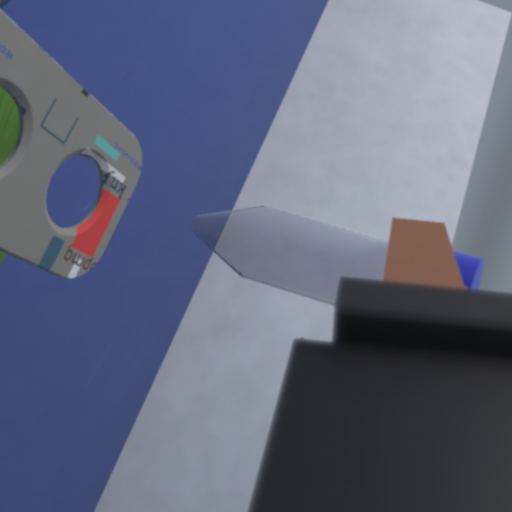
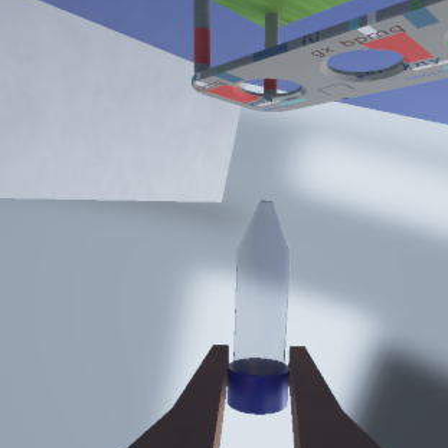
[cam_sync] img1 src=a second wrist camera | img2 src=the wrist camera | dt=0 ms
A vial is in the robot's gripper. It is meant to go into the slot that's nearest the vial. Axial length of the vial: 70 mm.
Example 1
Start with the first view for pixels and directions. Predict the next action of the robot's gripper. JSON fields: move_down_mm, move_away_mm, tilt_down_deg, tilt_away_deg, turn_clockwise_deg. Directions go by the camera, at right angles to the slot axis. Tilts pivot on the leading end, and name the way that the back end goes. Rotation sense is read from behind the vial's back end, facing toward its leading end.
{"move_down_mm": -0.3, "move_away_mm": -0.2, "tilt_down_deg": -2, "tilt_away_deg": 0, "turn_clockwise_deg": 0}
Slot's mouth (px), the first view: [79, 192]
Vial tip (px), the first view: [196, 224]
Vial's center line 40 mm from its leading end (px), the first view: [346, 268]
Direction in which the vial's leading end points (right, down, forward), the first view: [-0.95, -0.25, 0.21]
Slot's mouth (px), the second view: [269, 91]
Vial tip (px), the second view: [266, 201]
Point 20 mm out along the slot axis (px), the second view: [268, 157]
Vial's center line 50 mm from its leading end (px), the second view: [259, 347]
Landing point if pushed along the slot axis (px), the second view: [268, 91]
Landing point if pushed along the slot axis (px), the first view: [79, 193]
